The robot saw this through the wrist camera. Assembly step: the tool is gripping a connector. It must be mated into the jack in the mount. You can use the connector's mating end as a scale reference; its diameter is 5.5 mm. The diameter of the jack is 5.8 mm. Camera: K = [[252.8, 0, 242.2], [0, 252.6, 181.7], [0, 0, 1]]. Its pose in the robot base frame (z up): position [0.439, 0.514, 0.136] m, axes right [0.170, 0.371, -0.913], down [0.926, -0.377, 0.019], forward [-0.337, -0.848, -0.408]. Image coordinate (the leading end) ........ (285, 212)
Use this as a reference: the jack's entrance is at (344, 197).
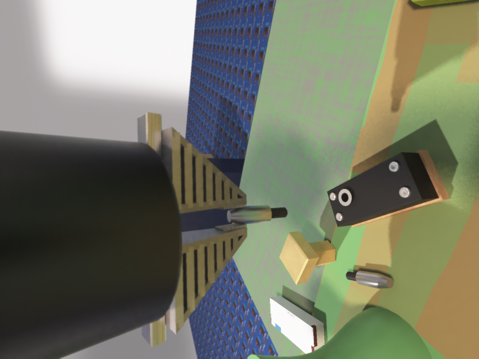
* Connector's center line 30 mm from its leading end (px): (233, 215)
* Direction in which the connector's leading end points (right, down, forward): [0.93, -0.02, 0.37]
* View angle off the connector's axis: 59 degrees
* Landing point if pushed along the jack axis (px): (347, 207)
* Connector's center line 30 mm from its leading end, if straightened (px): (234, 216)
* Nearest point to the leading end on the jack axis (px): (283, 201)

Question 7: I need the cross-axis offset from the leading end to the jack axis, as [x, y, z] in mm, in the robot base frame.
[-6.2, 0.4, 0.0]

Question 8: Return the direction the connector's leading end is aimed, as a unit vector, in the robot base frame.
[0.02, 0.04, -1.00]

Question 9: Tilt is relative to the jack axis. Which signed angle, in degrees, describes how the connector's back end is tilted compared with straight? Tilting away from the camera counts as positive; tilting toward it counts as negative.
+2°

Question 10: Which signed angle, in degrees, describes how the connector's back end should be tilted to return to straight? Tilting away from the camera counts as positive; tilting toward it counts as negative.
-2°

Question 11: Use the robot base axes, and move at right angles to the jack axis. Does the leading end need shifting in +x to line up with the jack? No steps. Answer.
No

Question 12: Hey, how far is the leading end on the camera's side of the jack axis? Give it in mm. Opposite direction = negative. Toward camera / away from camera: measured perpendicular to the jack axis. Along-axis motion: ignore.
1.2

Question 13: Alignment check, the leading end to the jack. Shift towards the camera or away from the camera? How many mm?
Away, 1.2 mm

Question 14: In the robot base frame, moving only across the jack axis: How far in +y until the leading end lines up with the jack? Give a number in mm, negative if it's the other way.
0.4
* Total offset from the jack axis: 6.2 mm
